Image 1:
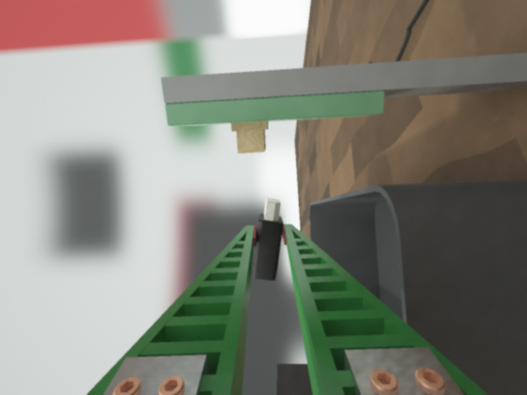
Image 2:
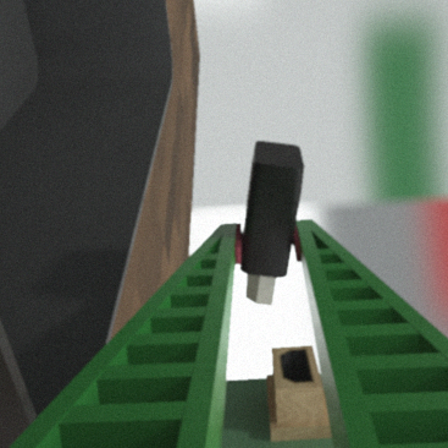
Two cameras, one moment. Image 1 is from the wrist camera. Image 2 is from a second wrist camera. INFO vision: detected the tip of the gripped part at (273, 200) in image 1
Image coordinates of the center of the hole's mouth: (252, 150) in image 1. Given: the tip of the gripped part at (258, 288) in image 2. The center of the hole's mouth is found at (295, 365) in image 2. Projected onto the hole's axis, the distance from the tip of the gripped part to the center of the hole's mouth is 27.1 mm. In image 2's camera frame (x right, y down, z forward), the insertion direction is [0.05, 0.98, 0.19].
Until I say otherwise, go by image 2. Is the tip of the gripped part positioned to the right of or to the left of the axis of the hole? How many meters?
0.0097 m left
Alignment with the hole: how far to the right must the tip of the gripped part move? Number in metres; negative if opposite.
+0.0097
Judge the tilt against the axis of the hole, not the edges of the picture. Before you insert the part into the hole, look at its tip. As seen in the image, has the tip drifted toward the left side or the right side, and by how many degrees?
The left side, 10 degrees
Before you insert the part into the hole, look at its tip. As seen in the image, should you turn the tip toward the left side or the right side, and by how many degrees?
The right side, 10 degrees
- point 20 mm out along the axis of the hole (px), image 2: (292, 304)
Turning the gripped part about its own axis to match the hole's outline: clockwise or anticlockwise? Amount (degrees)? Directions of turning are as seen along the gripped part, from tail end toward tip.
2° anticlockwise
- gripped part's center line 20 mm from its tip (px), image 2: (267, 226)
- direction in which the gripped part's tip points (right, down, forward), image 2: [-0.12, 0.94, 0.32]
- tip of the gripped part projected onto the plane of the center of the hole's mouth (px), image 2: (263, 373)
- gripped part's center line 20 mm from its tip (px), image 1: (268, 235)
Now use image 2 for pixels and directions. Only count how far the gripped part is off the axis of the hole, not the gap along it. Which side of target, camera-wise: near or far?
Near.
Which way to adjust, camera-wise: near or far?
Far.
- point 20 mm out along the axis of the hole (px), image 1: (255, 187)
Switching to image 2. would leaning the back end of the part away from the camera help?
yes
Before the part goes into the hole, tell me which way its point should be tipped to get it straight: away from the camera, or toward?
Toward
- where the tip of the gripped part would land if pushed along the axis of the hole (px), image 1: (271, 150)
